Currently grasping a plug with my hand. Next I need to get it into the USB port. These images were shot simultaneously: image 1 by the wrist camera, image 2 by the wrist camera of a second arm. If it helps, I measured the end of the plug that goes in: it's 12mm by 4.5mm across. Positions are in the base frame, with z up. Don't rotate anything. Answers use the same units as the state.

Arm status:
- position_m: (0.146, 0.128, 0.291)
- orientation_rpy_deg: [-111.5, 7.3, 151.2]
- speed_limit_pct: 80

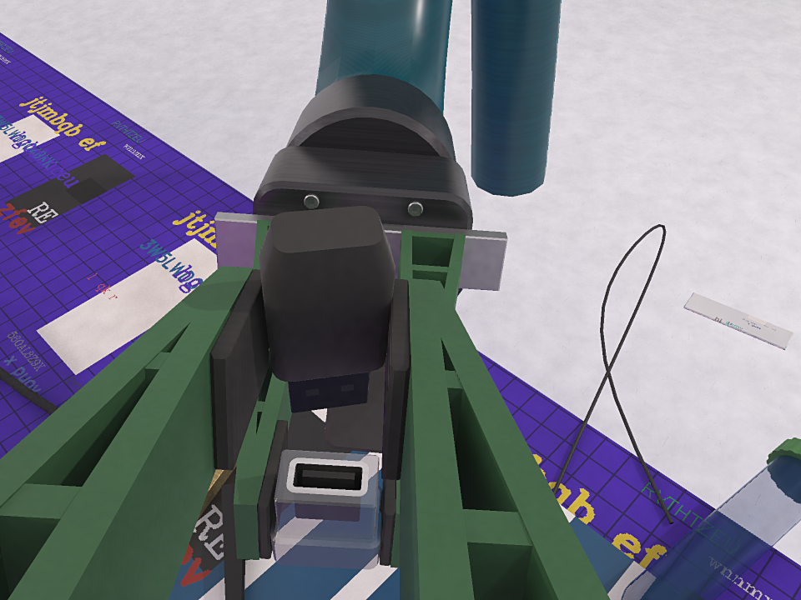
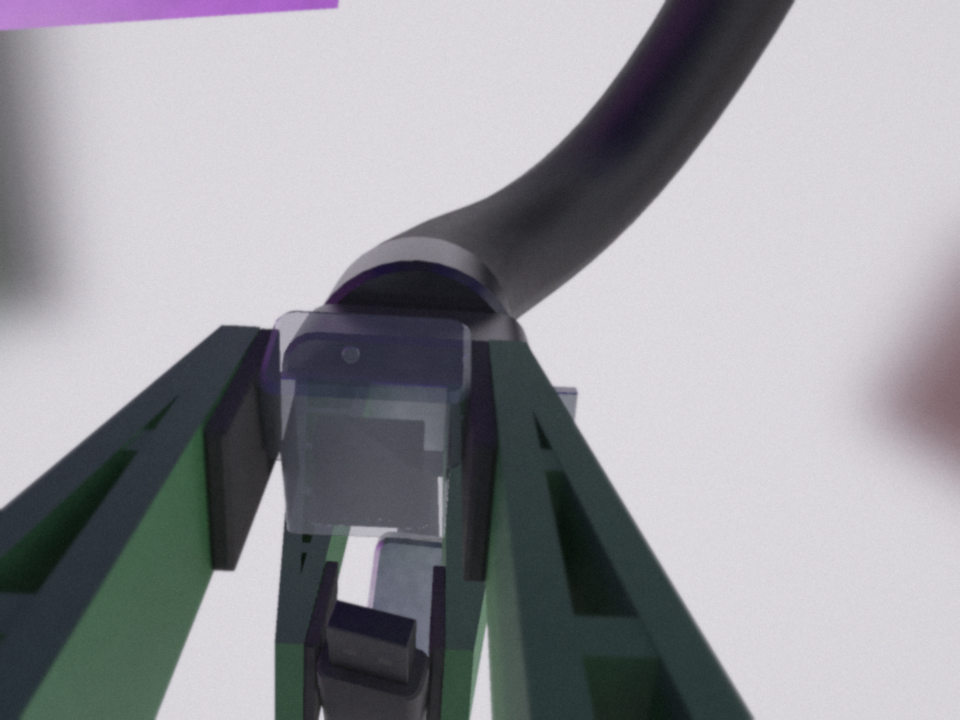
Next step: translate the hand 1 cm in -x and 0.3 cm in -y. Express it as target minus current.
(-0.010, -0.003, 0.000)
